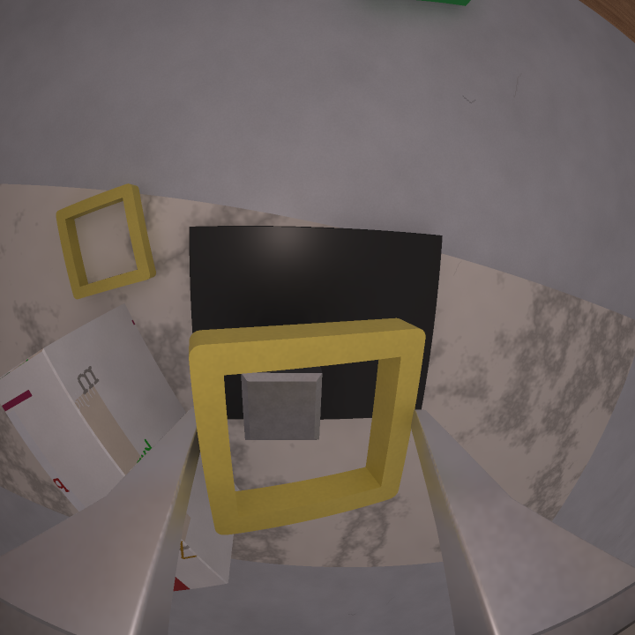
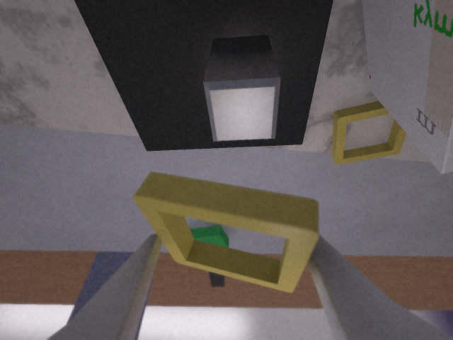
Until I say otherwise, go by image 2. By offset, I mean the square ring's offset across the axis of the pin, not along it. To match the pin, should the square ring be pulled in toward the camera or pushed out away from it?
Pulled in

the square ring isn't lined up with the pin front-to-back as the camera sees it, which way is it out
back, away from the camera

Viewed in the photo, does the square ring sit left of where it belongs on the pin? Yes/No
Yes

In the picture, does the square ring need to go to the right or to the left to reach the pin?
It needs to go to the right.

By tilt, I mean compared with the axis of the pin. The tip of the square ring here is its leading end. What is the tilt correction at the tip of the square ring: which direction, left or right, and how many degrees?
Left, 14°
